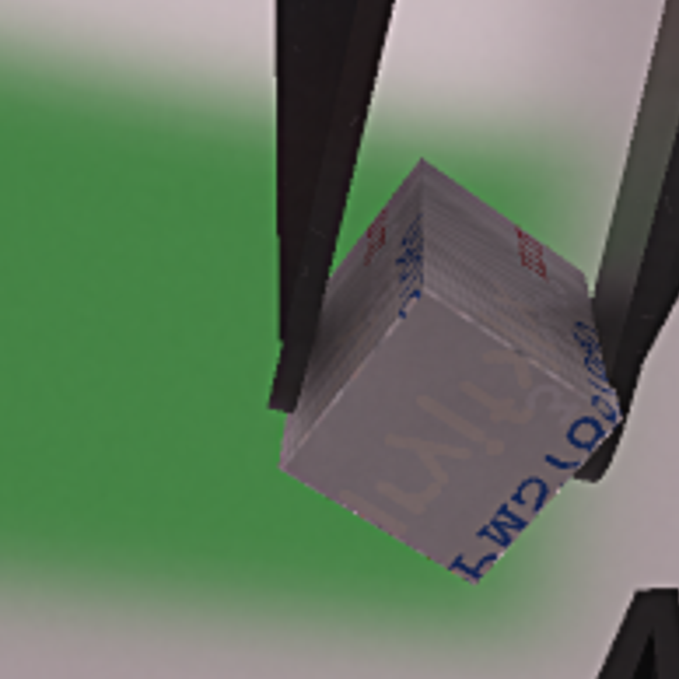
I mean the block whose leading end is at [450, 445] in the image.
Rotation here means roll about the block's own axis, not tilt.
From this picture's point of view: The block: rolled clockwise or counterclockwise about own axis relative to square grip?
clockwise

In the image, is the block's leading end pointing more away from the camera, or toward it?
toward
